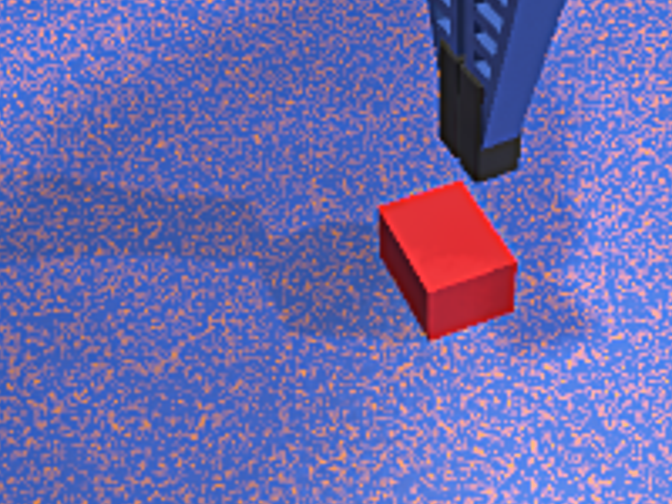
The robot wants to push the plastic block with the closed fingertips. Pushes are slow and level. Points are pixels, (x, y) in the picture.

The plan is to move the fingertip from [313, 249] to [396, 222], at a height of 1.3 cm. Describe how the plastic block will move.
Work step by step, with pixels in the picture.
In the picture, it goes mostly right.
The center of mass is at [445, 259]. Projected to the push's height, it's at [445, 245].
The push's line passes above the center of mass.
Pushing right, above the center of mass, turns it clockwise.
Answer: It slides, and turns clockwise by about 15° (seen from above).
